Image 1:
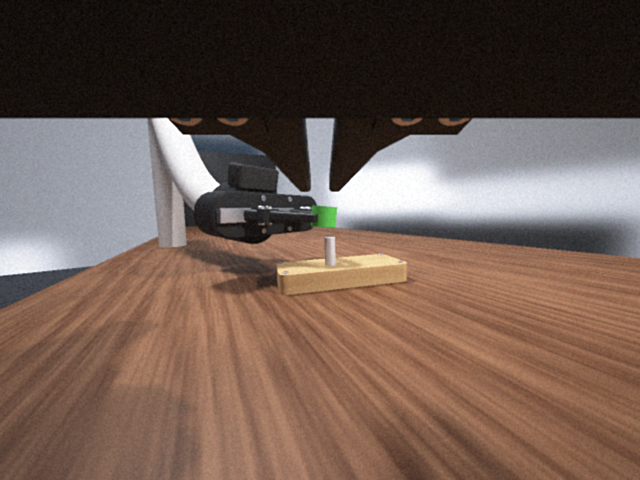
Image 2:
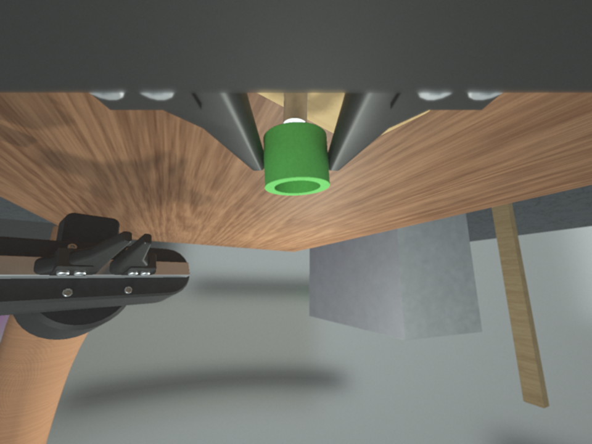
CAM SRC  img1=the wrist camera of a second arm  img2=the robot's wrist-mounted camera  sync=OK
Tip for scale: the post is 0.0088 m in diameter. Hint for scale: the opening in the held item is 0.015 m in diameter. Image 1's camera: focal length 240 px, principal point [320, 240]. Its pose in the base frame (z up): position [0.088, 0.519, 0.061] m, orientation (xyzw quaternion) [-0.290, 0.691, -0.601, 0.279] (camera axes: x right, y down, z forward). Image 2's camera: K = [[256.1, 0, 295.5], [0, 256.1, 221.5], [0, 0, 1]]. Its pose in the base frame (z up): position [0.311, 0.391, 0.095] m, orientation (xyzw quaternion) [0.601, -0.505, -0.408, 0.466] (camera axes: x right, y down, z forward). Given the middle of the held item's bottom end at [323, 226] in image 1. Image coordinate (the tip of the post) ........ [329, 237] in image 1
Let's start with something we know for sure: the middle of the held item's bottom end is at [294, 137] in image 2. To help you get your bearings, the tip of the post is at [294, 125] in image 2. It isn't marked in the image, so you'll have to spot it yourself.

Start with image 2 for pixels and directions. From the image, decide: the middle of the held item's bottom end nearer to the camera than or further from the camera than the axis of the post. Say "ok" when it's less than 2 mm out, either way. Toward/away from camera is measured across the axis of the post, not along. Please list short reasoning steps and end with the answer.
Image 2: leading end at [294, 137], post at [294, 125]
Image 1: leading end at [323, 226], post at [329, 237]
Let g be the gap along the axis, d the offset away from image 2's camera, and s the offset to the right in image 2
s ≈ 0.1 mm
In image 2 it looks 3.8 mm out along the axis: 0.83 g + 0.56 d = 3.8
In image 1 it looks -5.0 mm across the axis (right is positive): 0.8 d + 0.61 s = -5.0
Solving: g = 8.8 mm, d = -6.3 mm
Answer: Nearer
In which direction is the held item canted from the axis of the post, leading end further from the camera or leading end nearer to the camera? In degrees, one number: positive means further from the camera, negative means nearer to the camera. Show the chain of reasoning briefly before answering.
Leading end at [294, 137]
10 mm back along its center line: [296, 166]
If it were straight, that would be at [294, 165]
The difference has a component of 1.2 px further from the camera
At about 1.36 px/mm, that's 1.2 / 1.36 = 0.9 mm
Its rear end leans asin(0.9 / 10) = 5° that way, so its leading end points nearer to the camera
Answer: -5
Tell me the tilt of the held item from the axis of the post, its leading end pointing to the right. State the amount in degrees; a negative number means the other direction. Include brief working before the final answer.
Leading end at [294, 137]
10 mm back along its center line: [296, 166]
If it were straight, that would be at [294, 165]
The difference has a component of 2.1 px to the right
At about 3.06 px/mm, that's 2.1 / 3.06 = 0.7 mm
Its rear end leans asin(0.7 / 10) = 4° that way, so its leading end points to the left
Answer: -4
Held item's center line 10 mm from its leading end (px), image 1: [324, 214]
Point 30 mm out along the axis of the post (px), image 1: [328, 200]
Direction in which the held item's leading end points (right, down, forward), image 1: [-0.08, 0.99, 0.13]
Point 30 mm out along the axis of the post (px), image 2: [293, 204]
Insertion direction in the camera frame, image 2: [0.02, -0.97, 0.23]
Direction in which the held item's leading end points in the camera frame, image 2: [-0.05, -0.99, 0.14]
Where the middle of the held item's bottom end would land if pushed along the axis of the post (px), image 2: [295, 114]
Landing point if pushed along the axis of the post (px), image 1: [323, 237]
